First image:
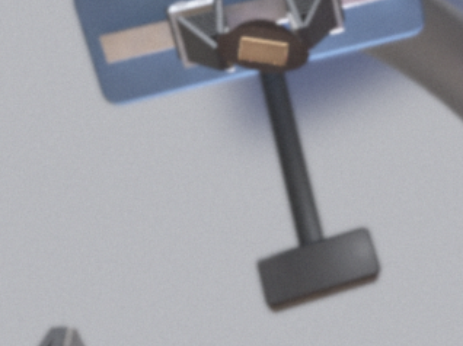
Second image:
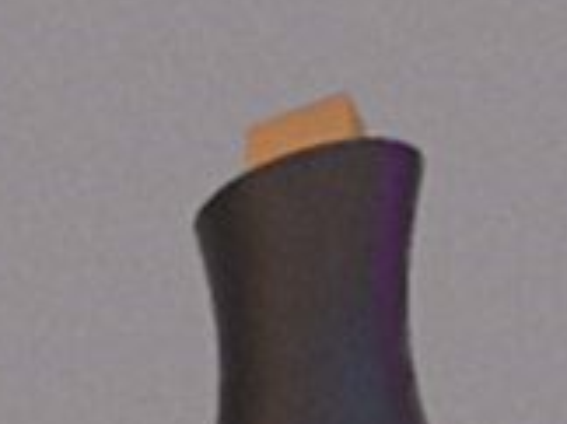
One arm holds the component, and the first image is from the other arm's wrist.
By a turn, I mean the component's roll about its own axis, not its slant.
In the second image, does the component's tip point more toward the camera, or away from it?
away

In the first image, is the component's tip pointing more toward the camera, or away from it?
toward

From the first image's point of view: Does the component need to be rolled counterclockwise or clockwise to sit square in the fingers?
counterclockwise

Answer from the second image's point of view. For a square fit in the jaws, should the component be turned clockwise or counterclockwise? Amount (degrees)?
clockwise, 22.1°
